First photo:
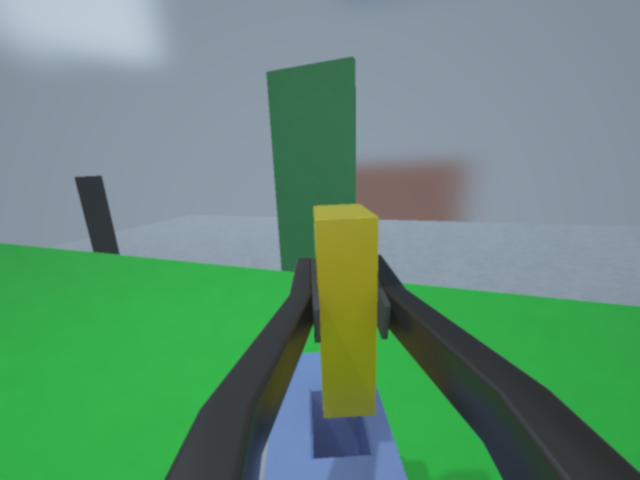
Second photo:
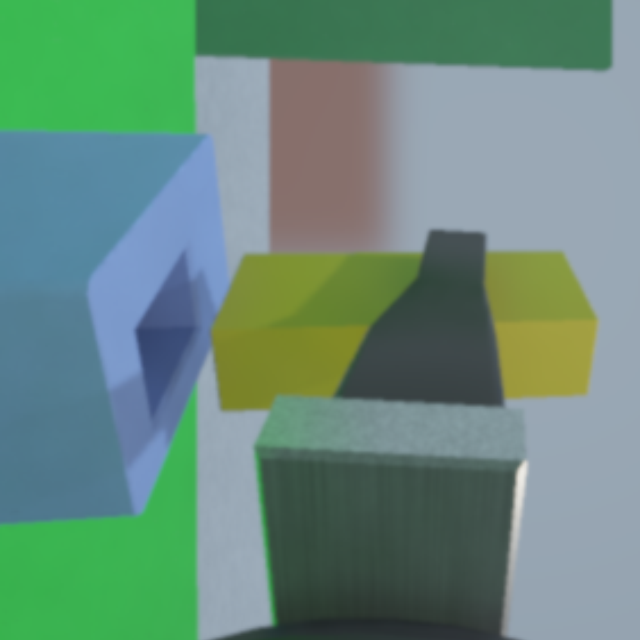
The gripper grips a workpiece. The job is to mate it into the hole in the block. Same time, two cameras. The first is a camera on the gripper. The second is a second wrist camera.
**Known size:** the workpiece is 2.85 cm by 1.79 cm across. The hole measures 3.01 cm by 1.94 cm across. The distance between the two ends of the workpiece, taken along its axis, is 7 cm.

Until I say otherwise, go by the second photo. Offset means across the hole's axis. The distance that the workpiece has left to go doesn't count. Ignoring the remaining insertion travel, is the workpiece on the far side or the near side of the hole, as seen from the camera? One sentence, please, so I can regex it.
It is on the far side.
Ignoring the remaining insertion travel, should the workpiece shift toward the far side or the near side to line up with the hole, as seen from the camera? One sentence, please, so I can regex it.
It should shift toward the near side.
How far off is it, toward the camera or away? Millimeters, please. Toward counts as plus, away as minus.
-6.3 mm
